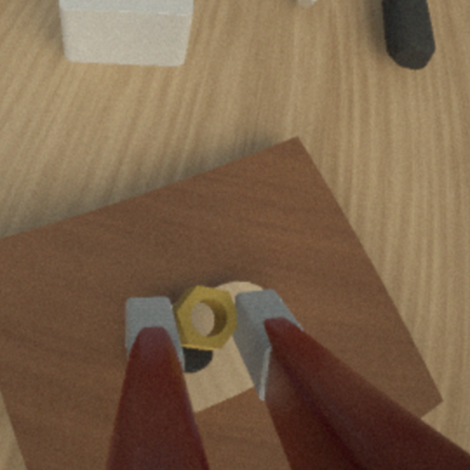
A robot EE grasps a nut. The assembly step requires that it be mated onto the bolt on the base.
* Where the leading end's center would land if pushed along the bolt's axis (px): [193, 324]
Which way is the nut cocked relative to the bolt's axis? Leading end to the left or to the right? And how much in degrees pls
Left, 13°
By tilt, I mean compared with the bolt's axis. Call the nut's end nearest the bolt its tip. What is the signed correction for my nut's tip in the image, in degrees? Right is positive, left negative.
13°
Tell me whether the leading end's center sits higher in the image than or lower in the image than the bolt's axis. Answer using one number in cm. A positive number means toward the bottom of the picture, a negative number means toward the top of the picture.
-0.72
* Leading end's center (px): [197, 320]
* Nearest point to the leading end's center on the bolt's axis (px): [200, 351]
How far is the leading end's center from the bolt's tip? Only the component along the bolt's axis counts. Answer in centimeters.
Unclear from nearly end-on: about 0.00 to 1.30 cm. A side view would help.
